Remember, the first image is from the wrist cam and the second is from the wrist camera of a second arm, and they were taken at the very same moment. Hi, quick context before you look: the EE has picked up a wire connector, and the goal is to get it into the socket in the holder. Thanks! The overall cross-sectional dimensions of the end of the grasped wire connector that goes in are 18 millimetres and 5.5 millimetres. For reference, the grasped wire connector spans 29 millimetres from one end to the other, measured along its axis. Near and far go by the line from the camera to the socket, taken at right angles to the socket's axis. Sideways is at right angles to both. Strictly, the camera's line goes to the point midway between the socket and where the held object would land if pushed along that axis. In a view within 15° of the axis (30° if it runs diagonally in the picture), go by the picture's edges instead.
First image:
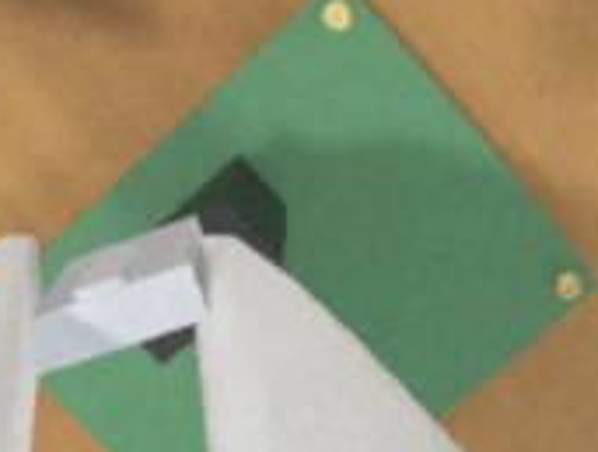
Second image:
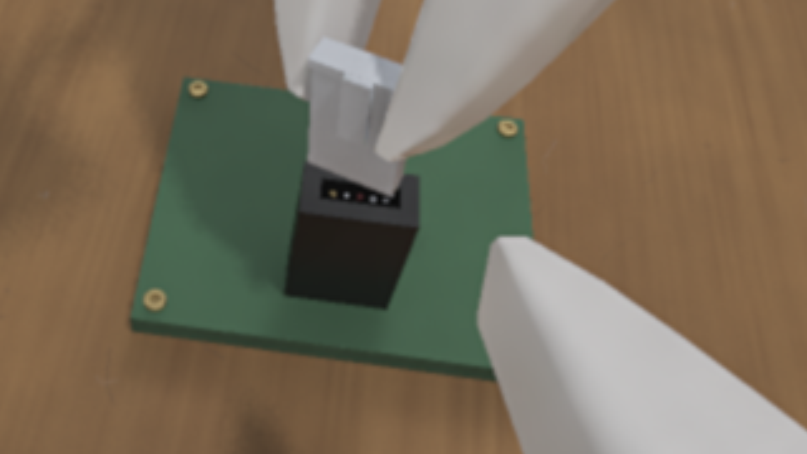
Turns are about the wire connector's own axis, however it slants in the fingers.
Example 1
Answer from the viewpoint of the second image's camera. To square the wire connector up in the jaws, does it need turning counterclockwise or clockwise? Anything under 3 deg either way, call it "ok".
clockwise
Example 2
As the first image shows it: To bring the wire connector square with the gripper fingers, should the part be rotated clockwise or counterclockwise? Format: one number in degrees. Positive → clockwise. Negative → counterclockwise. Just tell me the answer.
22
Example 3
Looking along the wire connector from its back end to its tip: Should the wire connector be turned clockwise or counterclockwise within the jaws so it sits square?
clockwise
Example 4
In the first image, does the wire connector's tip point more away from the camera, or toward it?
away
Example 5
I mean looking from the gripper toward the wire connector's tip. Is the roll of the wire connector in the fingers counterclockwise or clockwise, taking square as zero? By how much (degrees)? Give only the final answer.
counterclockwise, 22 deg
